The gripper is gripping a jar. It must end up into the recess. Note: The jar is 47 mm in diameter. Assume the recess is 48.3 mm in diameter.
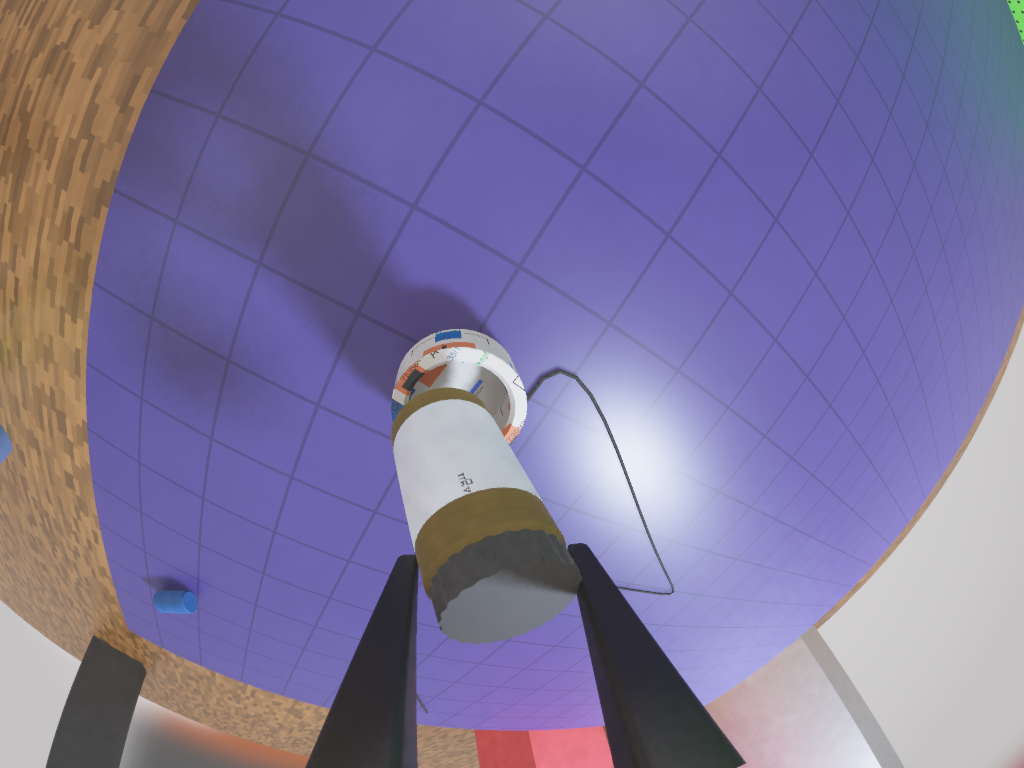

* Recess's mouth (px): [459, 412]
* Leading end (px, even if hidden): [441, 430]
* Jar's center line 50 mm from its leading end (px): [470, 506]
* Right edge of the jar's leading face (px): [485, 423]
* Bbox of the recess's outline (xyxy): [407, 363, 511, 454]
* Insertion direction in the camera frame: [-0.16, -0.43, 0.89]
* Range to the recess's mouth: 18.7 cm
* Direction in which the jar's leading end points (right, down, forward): [-0.35, -0.46, 0.82]
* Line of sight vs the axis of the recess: 29.7 degrees
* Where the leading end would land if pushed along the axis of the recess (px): [441, 425]
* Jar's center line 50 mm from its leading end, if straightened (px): [443, 504]

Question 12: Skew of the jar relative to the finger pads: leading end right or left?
Left

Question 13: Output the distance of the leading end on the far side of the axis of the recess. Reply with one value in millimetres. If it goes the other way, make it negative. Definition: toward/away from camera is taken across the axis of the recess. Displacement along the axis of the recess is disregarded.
+6.7

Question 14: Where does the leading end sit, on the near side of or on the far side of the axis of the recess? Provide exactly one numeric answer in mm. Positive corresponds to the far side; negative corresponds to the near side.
+6.7

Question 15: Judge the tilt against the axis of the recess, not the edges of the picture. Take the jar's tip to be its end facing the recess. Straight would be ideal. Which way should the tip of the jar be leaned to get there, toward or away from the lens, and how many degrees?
Away from the lens, 3.2°

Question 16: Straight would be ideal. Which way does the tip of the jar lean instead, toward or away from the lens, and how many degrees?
Toward the lens, 3.2°

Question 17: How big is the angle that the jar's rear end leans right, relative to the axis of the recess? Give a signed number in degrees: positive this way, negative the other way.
+11.2

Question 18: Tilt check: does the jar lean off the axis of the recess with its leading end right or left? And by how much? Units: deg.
Left, 11.2 degrees
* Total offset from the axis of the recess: 11.1 mm
